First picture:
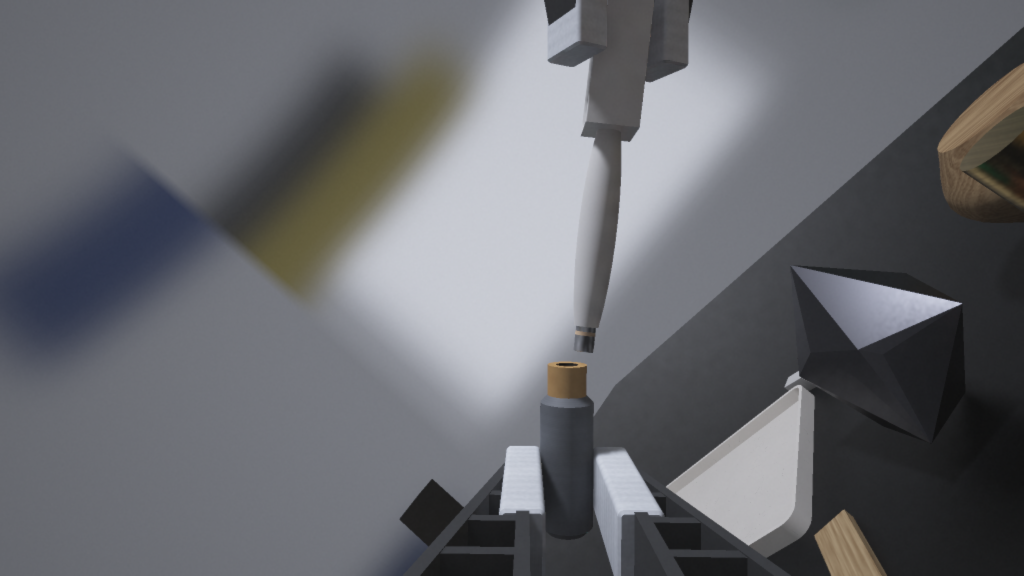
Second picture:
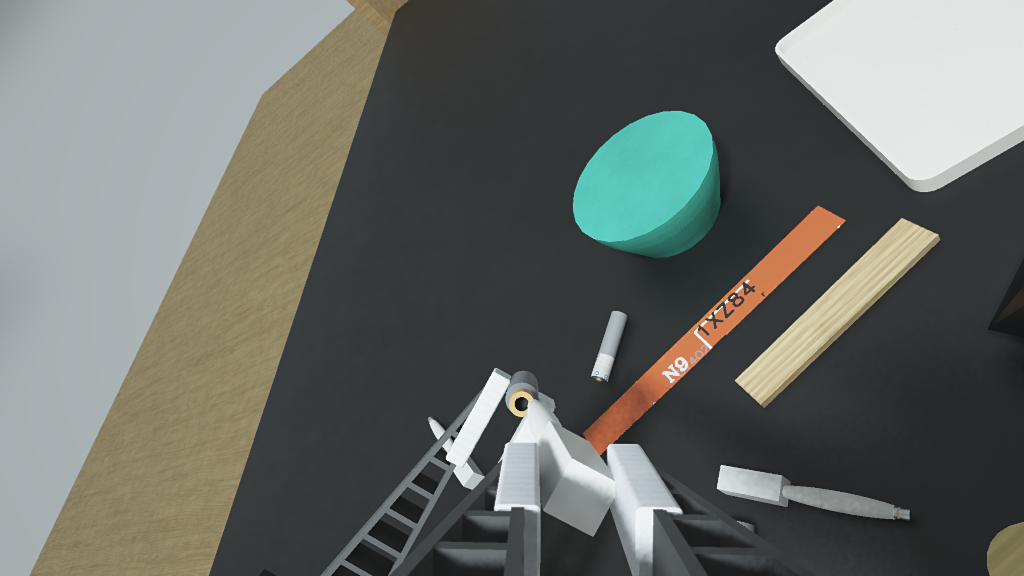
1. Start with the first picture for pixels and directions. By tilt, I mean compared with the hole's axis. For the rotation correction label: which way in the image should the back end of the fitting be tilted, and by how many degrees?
Left, 6°
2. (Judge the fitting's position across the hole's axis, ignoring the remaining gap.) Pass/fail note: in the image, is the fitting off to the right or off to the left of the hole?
Off to the right
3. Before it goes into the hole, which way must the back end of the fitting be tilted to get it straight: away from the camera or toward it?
The back end must be tilted 3° toward the camera.
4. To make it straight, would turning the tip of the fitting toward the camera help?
No
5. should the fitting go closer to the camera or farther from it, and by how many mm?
closer to the camera, 2 mm
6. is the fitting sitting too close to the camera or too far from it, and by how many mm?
too far from the camera, 2 mm
